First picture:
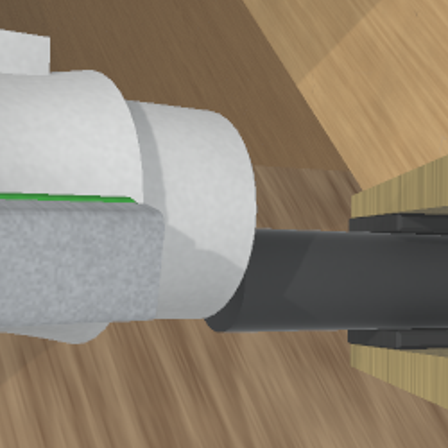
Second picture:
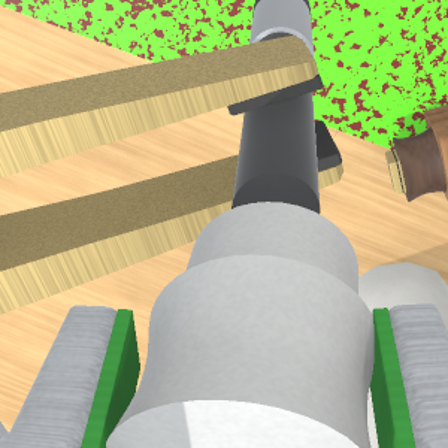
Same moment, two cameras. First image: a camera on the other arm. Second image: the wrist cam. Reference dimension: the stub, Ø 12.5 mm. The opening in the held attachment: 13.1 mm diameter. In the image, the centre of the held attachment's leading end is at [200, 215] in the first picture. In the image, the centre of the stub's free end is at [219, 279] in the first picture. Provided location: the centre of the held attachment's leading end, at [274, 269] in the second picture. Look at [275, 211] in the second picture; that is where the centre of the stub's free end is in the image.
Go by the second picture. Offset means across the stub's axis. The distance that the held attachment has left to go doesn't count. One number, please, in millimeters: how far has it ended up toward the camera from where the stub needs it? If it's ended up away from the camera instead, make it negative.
-8 mm
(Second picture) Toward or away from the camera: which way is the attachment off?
Away from the camera
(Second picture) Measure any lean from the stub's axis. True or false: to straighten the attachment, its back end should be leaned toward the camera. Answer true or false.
true
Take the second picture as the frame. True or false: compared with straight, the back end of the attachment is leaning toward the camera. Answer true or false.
false
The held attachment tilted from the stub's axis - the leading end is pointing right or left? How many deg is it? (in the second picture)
right, 4 degrees
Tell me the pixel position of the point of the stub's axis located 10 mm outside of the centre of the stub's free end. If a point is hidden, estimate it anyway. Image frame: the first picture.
[139, 279]
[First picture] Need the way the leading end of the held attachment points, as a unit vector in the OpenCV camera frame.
[0.76, 0.03, 0.65]
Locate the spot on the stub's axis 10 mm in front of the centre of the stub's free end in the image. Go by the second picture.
[274, 253]
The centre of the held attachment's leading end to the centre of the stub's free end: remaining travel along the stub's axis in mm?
4 mm
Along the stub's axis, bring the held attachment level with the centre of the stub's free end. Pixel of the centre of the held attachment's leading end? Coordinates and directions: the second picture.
[274, 255]
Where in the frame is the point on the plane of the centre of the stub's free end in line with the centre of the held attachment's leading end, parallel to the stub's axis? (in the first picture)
[228, 216]
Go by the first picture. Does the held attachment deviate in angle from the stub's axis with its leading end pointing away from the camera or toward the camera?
away
